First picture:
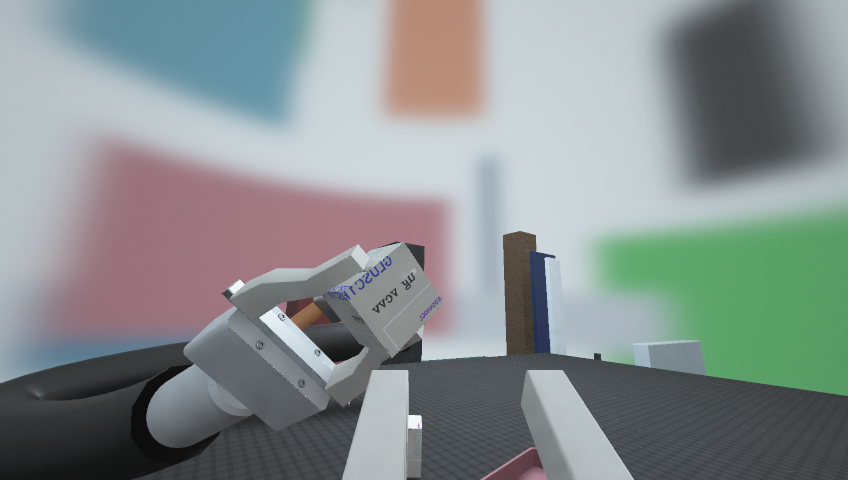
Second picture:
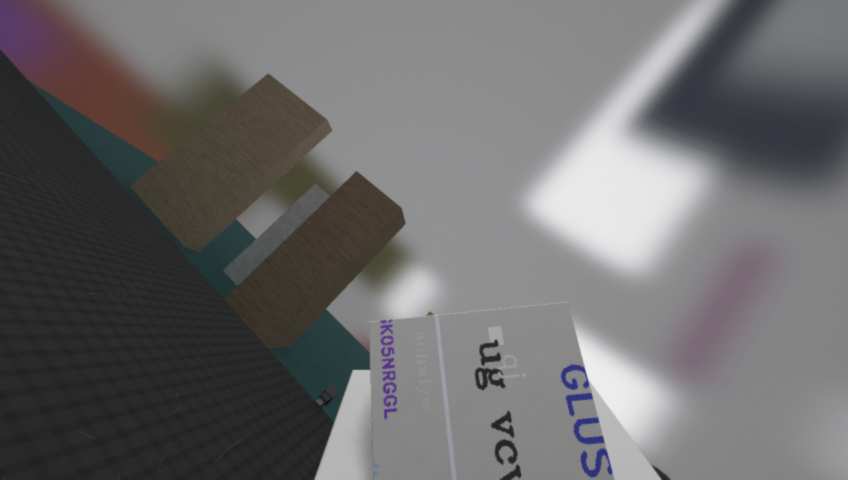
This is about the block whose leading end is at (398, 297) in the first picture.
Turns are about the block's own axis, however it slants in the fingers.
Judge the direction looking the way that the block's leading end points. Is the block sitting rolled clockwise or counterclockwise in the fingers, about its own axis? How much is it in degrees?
5° counterclockwise
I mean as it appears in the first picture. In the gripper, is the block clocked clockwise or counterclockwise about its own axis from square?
Clockwise
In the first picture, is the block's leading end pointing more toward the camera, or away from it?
Toward
